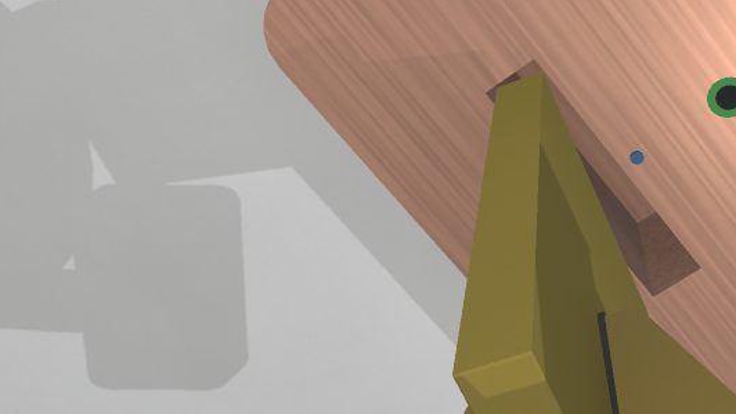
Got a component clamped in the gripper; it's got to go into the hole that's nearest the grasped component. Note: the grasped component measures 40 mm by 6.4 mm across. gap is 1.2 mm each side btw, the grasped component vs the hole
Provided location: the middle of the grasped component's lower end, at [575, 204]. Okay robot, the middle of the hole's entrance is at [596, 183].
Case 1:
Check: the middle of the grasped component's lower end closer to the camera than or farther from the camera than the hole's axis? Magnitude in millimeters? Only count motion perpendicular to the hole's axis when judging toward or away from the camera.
2.3 mm closer
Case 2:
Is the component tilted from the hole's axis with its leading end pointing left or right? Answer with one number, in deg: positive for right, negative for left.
2
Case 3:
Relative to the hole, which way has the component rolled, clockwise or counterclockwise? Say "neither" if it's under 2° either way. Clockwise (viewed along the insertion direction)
clockwise
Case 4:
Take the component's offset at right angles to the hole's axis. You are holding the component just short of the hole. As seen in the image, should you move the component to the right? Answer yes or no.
Yes
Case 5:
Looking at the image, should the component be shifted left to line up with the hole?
No
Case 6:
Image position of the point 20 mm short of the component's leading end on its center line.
[579, 293]
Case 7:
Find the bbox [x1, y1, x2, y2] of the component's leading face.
[497, 70, 648, 325]
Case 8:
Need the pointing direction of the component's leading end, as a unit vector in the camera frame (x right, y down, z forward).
[0.06, -0.34, 0.94]
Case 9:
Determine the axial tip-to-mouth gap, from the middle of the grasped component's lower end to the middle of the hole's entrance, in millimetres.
9.8
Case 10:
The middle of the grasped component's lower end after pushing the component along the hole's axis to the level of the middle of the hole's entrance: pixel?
[572, 171]
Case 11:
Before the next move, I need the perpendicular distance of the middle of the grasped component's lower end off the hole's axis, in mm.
4.0
